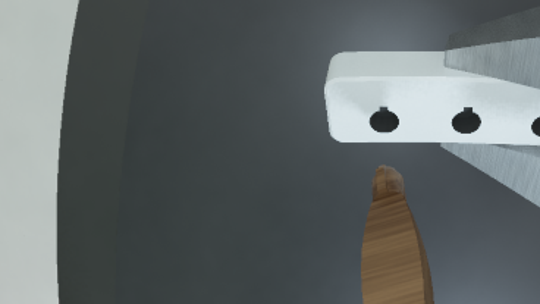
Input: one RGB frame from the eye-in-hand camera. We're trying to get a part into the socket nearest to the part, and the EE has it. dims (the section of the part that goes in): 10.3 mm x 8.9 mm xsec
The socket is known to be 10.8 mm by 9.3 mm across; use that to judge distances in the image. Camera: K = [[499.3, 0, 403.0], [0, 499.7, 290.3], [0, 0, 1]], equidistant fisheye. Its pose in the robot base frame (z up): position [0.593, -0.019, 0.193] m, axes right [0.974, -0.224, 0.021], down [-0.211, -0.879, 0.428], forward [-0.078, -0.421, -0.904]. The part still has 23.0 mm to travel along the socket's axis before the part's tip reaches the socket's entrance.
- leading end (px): (386, 173)
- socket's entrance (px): (384, 121)
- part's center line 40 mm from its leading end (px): (398, 293)
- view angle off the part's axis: 43.4 degrees
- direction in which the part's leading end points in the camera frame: [-0.09, -0.83, 0.55]
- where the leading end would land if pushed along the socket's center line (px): (388, 123)
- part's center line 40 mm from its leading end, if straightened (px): (383, 294)
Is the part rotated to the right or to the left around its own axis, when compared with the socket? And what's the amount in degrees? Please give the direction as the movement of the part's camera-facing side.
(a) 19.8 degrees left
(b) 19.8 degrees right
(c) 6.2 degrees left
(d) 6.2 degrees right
a
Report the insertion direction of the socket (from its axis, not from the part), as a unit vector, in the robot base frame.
[0.14, 0.51, -0.85]
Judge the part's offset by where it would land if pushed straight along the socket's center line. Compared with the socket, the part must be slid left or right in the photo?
Left
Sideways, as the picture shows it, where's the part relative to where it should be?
Too far right
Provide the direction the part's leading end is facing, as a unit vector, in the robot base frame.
[0.05, 0.52, -0.85]
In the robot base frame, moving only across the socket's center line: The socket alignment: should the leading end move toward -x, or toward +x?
-x
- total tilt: 5.0 degrees
